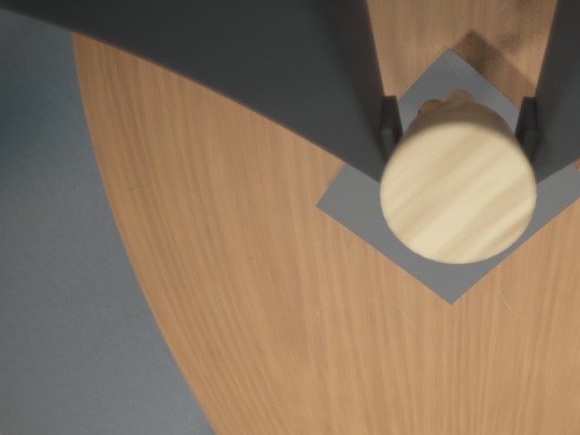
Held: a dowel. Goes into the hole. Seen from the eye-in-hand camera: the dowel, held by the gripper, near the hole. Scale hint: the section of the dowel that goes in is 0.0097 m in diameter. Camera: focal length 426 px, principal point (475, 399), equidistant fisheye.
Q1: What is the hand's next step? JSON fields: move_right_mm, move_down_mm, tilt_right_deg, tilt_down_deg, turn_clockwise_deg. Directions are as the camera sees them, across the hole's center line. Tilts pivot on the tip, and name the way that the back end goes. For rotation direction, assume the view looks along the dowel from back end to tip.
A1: {"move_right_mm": -12.1, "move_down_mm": 9.3, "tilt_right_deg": -4, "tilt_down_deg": -1, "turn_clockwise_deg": 0}

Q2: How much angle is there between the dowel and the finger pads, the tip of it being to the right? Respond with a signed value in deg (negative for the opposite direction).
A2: 0
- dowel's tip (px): (458, 104)
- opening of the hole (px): (434, 114)
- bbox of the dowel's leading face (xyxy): [442, 89, 475, 119]
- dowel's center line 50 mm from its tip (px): (458, 141)
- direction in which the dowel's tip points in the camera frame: [-0.03, -0.75, 0.66]

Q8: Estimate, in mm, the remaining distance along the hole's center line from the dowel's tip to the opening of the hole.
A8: Unclear when looking along the axis: roughly 34 to 53 mm. A look from the side would help.
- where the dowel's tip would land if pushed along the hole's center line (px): (465, 91)
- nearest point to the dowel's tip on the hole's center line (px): (419, 133)
